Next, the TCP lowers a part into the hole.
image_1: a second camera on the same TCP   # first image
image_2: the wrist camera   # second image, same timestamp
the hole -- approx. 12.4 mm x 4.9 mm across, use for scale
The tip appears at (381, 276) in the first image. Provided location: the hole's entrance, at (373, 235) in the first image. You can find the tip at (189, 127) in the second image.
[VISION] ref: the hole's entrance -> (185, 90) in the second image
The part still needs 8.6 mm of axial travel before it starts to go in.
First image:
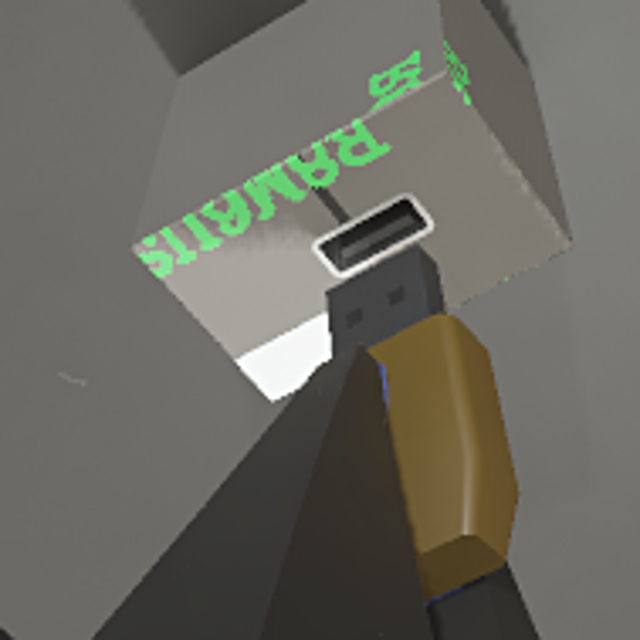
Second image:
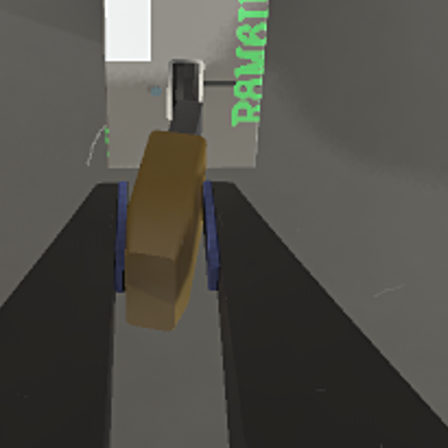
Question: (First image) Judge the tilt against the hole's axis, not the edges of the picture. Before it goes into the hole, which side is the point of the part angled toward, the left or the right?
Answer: It's angled toward the left.
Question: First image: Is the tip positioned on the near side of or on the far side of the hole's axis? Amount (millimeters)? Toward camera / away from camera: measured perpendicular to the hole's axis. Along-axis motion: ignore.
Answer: Near side, 1 mm
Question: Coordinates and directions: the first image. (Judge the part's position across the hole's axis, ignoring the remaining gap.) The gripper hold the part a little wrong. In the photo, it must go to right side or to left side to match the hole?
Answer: Left side
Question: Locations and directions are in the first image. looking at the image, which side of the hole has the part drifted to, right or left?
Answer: right
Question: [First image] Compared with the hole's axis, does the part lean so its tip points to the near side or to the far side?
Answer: Near side
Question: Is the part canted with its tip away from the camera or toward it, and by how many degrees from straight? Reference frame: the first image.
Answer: Tip toward the camera, 10°
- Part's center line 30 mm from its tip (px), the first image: (416, 532)
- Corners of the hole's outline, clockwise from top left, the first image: (316, 245), (406, 196), (429, 225), (340, 273)
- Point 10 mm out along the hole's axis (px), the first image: (373, 291)
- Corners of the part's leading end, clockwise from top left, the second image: (176, 97), (203, 100), (200, 156), (175, 153)
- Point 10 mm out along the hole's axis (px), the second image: (187, 127)
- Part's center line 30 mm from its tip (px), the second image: (156, 267)
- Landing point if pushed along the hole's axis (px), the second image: (186, 96)
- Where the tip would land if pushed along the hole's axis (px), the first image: (380, 229)
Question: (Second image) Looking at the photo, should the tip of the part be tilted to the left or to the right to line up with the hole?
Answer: To the left.
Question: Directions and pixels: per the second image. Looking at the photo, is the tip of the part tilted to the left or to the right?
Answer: To the right.
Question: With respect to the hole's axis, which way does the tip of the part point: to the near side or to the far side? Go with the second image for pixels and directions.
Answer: Far side
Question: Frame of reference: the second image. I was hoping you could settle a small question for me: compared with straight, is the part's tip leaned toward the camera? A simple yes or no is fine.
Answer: No
